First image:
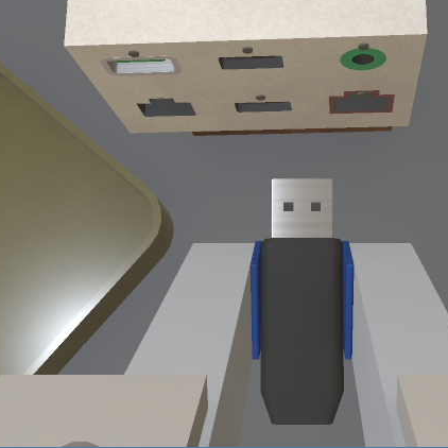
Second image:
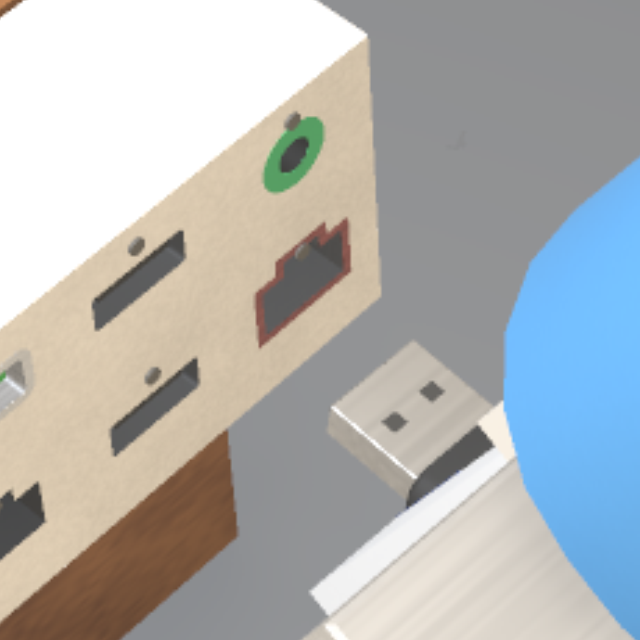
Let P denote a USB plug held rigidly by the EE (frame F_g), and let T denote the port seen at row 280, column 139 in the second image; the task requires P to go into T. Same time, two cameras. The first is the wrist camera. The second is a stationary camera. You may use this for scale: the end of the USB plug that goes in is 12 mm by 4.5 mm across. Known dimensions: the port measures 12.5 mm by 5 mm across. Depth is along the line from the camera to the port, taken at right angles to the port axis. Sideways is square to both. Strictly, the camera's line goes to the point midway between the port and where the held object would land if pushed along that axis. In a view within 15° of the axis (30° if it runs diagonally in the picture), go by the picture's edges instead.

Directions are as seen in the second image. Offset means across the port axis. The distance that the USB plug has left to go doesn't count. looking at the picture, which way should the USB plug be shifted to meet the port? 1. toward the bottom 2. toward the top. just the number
1

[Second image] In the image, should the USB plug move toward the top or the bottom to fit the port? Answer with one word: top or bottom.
bottom

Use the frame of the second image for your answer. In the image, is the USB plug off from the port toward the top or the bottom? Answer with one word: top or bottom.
top

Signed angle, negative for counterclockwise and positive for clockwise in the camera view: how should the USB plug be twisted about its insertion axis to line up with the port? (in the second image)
-4°

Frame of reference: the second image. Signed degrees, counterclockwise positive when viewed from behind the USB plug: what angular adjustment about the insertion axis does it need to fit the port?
+4

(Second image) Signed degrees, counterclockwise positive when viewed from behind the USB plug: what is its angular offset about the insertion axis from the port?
-4

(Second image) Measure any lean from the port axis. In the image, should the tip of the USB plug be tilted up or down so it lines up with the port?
down

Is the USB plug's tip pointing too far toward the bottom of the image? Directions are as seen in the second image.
No

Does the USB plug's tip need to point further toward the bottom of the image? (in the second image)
Yes

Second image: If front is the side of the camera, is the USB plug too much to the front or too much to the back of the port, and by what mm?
Too much to the back, 10.6 mm.

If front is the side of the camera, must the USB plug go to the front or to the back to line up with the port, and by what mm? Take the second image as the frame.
To the front, 10.6 mm.

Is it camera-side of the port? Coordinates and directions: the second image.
No.

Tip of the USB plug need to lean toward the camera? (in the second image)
No

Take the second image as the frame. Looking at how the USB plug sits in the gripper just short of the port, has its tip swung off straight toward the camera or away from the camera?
Its tip has swung 6° toward the camera.

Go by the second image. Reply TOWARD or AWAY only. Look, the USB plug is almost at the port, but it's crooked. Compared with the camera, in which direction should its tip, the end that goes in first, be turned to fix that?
AWAY
